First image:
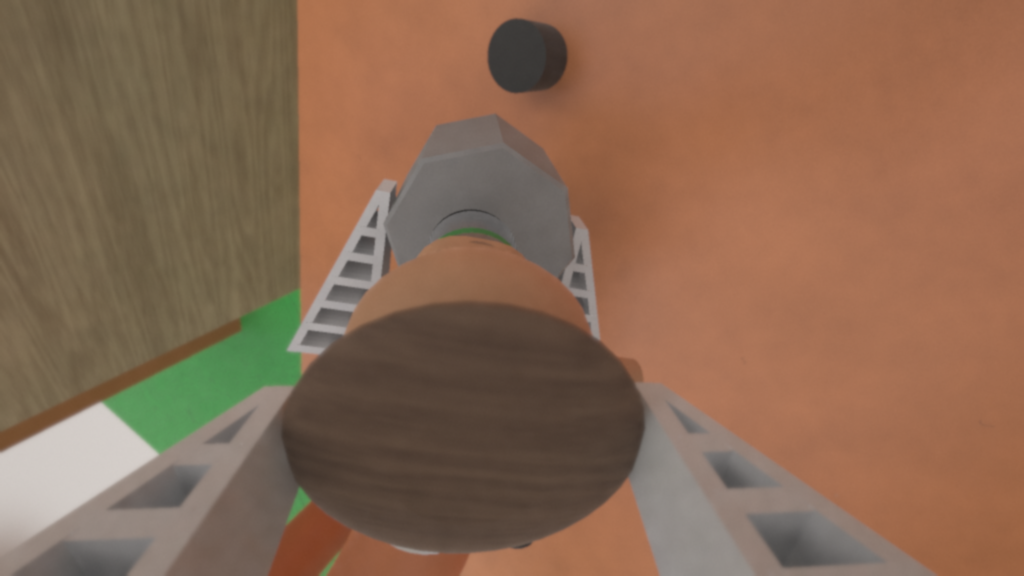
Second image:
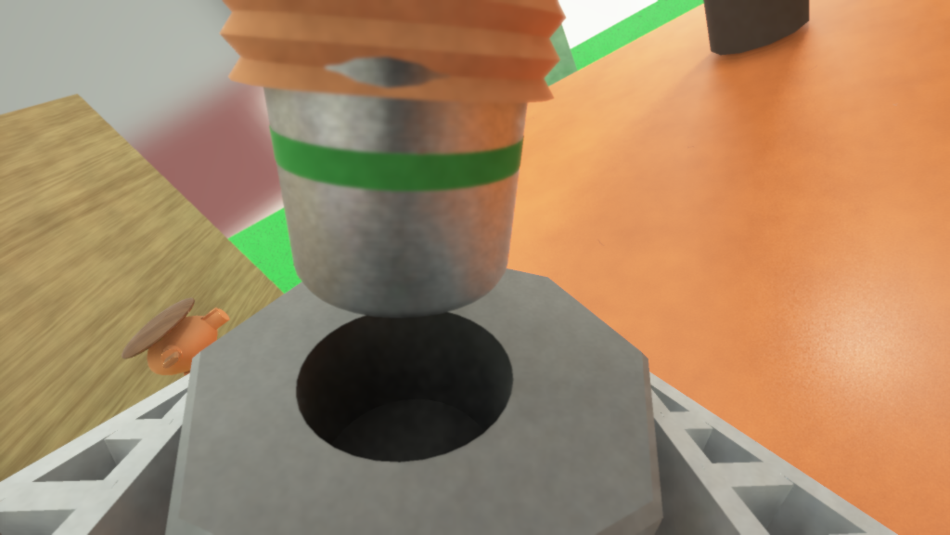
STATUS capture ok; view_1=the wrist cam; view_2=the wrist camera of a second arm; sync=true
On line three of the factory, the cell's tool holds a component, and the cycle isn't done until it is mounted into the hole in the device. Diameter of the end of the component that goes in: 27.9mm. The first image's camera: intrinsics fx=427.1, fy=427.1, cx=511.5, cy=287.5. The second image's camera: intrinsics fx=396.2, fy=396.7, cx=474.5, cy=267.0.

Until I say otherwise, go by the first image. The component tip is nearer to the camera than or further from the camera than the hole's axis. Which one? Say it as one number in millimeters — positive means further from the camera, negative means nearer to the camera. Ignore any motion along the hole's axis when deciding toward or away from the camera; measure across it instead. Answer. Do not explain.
-5.9
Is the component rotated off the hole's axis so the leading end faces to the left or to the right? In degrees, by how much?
0°
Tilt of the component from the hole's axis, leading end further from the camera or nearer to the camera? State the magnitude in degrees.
0°
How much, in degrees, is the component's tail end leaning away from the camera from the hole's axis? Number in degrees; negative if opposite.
0
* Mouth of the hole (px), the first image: (471, 249)
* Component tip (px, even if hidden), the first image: (472, 251)
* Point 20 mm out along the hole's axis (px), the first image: (471, 276)
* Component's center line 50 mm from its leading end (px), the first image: (471, 351)
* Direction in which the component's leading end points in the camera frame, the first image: [-0.07, -0.51, 0.86]
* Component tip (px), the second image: (405, 260)
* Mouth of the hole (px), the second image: (409, 367)
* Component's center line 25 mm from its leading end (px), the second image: (402, 54)
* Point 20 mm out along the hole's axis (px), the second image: (407, 238)
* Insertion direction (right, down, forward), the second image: [-0.07, 0.88, 0.48]
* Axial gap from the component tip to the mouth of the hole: 13.9 mm
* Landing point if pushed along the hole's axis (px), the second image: (407, 340)
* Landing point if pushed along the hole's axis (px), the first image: (472, 234)
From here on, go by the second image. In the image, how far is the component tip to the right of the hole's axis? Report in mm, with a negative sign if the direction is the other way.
-0.2
